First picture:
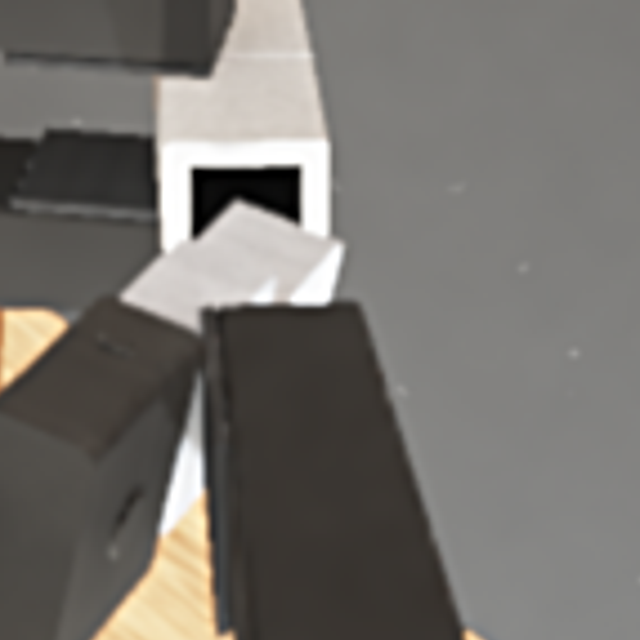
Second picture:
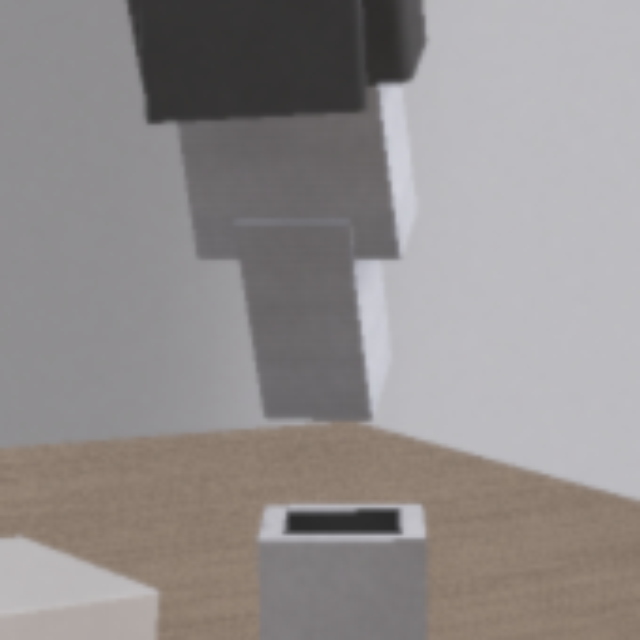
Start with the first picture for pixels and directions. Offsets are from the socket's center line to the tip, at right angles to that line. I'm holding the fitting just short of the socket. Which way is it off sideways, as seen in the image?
Right.
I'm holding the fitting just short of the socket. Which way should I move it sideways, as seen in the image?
Left.
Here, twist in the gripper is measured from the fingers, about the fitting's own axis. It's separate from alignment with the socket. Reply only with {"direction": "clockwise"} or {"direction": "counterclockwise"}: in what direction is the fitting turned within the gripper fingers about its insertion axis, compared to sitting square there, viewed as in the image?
{"direction": "clockwise"}
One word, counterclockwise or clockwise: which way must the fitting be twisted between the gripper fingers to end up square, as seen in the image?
counterclockwise
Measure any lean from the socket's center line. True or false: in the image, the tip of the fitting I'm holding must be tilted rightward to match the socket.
False
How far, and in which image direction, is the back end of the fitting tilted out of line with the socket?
24° to the left
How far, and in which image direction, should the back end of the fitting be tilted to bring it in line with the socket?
24° to the right
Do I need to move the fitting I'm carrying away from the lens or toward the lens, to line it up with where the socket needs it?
I need to move it away from the lens.
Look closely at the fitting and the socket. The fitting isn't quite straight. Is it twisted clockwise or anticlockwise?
clockwise
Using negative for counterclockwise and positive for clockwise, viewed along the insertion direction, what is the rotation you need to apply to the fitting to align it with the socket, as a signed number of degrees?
-12°
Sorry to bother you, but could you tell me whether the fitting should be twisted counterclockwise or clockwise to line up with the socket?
Counterclockwise
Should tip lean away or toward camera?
toward
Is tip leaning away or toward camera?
away
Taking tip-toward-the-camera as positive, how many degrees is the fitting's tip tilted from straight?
-9 degrees
